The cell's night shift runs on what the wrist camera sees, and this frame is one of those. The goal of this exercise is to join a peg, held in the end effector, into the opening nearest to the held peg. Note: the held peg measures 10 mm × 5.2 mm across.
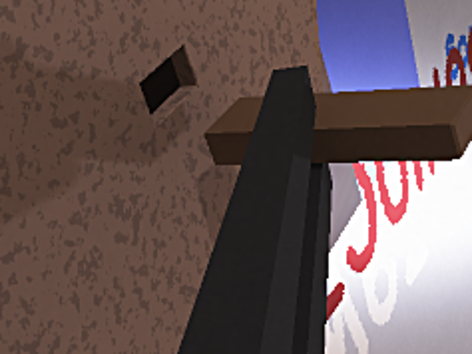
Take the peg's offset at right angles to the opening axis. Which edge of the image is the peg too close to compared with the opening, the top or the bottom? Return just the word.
bottom

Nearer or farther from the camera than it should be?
farther

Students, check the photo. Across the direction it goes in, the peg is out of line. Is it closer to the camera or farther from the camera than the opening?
Farther

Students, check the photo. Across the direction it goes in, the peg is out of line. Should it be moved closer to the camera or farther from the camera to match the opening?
Closer

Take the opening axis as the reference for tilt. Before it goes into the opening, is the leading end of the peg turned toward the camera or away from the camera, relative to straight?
away

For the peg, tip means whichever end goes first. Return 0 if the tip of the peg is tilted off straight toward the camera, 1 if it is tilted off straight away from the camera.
1

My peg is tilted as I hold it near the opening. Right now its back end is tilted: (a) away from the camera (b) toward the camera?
b
